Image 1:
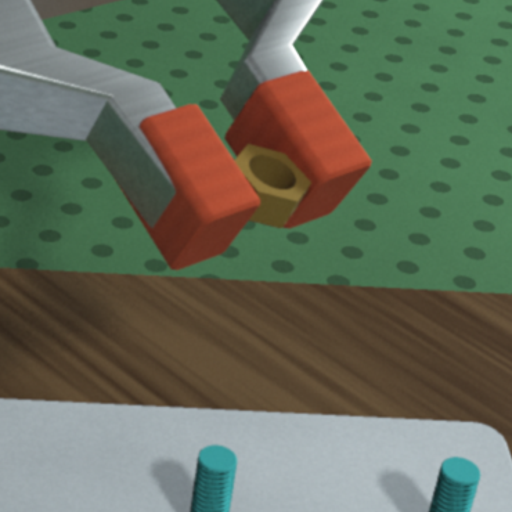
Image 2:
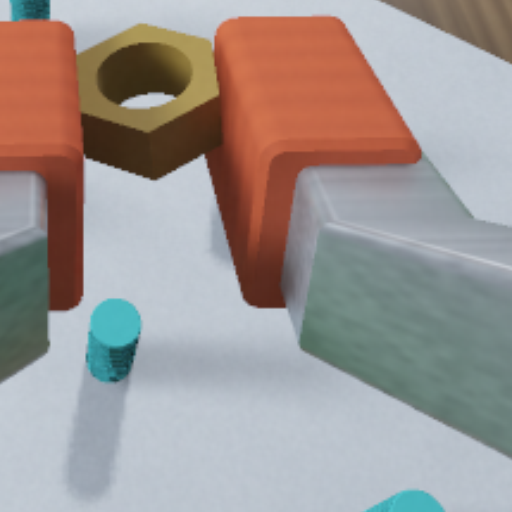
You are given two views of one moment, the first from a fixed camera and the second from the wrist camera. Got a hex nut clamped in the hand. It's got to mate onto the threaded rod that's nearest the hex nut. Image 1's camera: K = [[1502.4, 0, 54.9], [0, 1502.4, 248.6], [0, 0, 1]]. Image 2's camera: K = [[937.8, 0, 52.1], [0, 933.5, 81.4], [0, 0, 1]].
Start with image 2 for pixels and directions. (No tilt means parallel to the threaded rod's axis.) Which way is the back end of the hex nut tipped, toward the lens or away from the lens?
Away from the lens
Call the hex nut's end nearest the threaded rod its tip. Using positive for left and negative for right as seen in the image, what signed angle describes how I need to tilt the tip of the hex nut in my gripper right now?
13°
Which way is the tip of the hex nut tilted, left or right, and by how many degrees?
Right, 13 degrees
